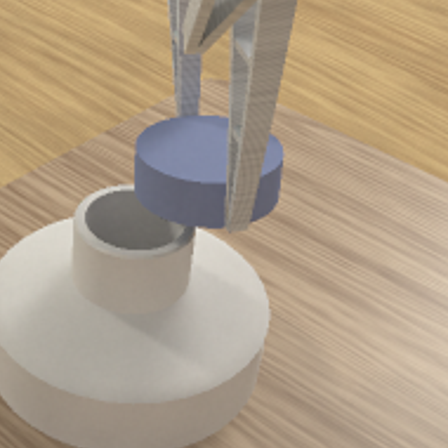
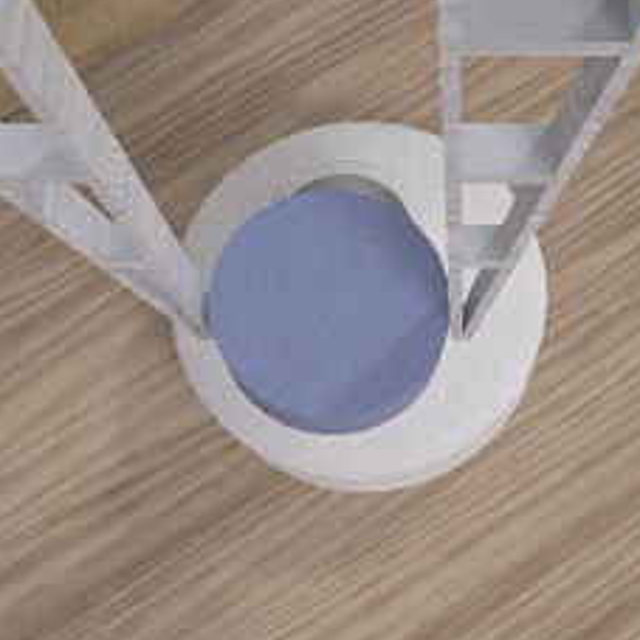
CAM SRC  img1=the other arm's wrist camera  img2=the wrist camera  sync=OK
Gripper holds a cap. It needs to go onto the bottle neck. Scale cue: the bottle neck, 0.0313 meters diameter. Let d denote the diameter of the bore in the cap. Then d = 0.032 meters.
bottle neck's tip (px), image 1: (135, 218)
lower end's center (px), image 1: (206, 190)
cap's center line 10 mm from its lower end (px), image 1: (209, 155)
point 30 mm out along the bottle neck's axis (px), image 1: (143, 117)
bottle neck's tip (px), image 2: (342, 240)
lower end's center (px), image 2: (333, 327)
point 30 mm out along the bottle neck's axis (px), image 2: (317, 157)
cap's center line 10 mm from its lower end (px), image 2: (331, 306)
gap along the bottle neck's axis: 6.8 mm
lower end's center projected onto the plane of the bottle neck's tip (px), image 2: (338, 339)
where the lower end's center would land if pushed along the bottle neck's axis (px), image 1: (203, 212)

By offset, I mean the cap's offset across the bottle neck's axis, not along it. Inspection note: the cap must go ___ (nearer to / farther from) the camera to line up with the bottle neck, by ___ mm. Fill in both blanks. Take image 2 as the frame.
Farther from, 17.2 mm

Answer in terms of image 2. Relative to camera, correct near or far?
Far

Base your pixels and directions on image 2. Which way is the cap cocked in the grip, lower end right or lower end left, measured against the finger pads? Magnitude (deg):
6.3 degrees left

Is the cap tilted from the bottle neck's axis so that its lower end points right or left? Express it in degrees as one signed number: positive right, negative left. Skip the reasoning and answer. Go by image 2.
-5.8

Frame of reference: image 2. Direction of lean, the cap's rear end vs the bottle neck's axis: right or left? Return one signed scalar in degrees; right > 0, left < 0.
5.8

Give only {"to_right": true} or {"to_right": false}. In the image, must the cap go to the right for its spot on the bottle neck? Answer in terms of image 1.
{"to_right": false}

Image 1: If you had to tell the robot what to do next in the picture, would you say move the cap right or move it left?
I'd say move it left.
